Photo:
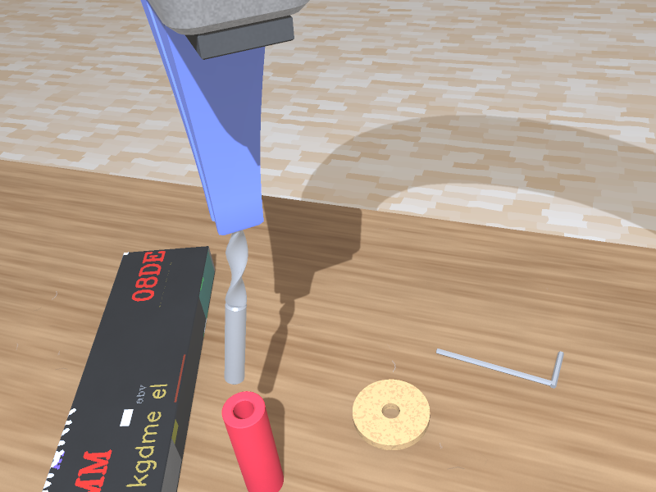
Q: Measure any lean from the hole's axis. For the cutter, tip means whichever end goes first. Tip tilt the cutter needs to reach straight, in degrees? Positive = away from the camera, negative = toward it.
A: +8°
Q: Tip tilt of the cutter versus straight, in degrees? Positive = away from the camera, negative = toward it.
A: -8°
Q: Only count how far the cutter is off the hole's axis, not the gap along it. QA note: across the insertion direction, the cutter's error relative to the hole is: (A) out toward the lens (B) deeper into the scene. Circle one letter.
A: B
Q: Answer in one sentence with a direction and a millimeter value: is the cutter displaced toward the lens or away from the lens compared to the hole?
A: It is displaced 3.8 mm away from the lens.
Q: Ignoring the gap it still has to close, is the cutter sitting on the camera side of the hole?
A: No
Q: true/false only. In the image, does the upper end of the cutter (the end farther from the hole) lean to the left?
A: false
